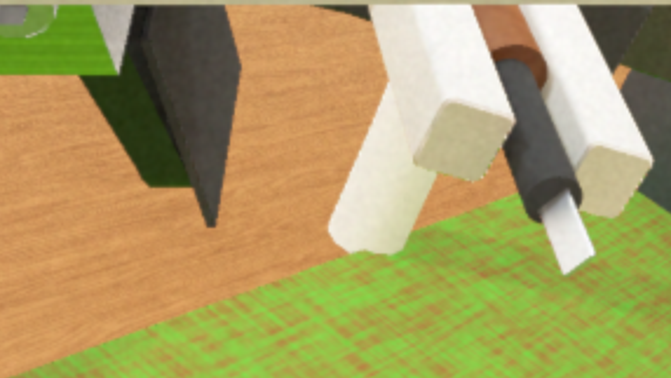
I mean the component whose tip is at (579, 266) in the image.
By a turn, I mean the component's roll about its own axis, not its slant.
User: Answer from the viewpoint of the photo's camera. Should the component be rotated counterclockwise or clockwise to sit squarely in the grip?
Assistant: counterclockwise

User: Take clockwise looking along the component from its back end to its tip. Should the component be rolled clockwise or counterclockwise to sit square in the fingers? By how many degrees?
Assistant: clockwise, 24°
